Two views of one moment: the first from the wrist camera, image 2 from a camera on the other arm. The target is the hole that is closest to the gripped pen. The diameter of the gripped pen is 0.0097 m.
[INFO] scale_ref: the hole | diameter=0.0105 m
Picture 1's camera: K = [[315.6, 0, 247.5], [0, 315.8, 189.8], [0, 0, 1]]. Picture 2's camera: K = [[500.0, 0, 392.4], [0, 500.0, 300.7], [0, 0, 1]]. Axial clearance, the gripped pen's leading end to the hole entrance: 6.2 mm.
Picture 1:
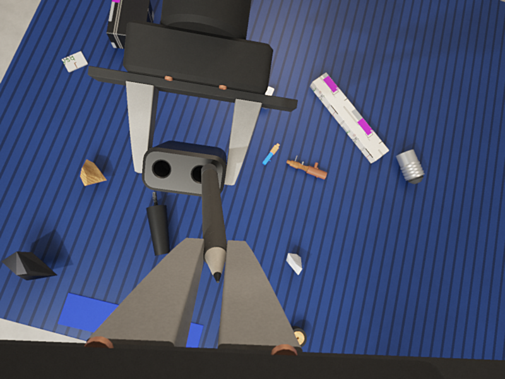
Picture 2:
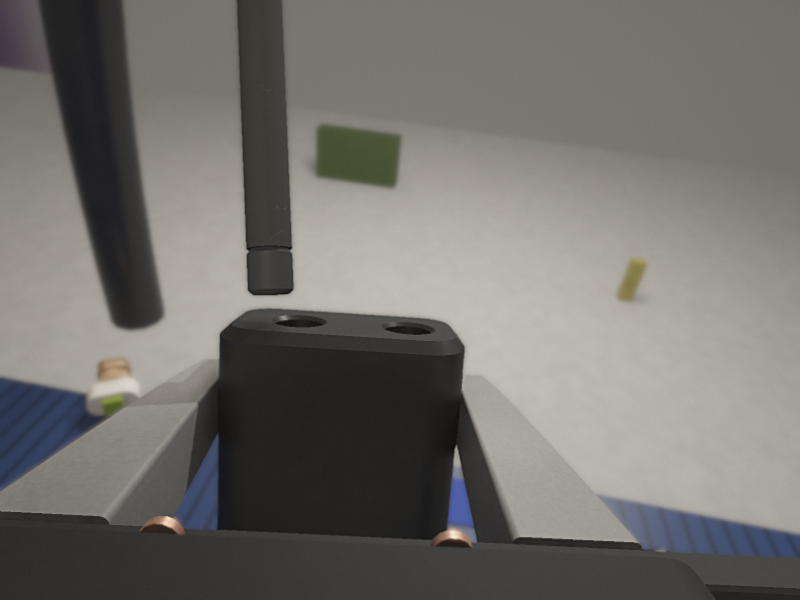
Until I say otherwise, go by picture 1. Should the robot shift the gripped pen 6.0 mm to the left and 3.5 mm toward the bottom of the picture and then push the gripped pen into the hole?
Not yet. Swing the gripped pen's back end 5° to the left and 13° toward the top of the picture, pivoting on its leading end. Then make that move, and push it straight in.
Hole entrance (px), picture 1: [200, 174]
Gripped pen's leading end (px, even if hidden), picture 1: [209, 170]
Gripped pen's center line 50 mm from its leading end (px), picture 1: [212, 212]
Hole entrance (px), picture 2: [299, 321]
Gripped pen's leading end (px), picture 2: [271, 294]
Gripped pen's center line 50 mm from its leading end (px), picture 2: [262, 60]
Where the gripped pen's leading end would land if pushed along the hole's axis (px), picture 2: [270, 323]
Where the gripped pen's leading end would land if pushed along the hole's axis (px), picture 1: [209, 168]
